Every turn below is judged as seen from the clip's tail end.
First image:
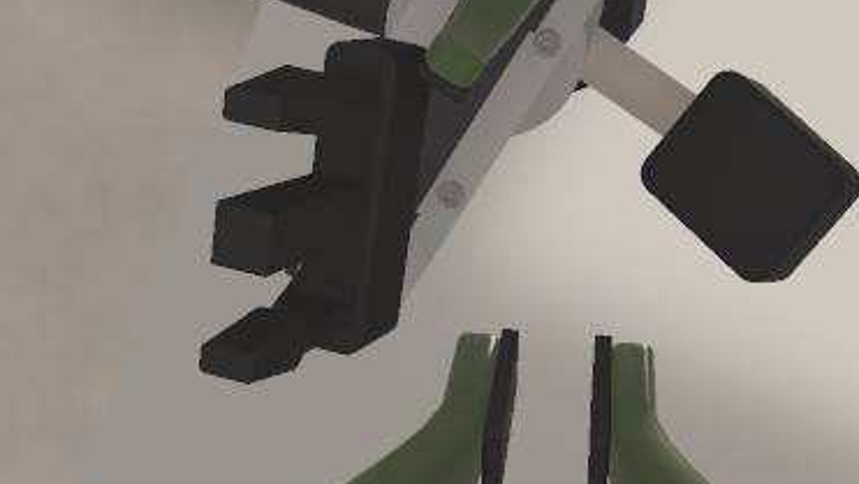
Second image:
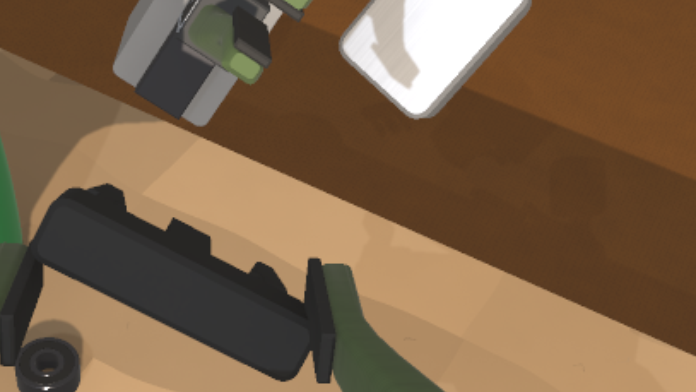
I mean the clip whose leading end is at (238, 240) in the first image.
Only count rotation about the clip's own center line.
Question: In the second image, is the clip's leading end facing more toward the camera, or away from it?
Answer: away
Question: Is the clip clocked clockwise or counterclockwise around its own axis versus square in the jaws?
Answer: clockwise
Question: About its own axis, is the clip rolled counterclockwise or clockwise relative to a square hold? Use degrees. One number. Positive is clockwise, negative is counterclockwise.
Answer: 24
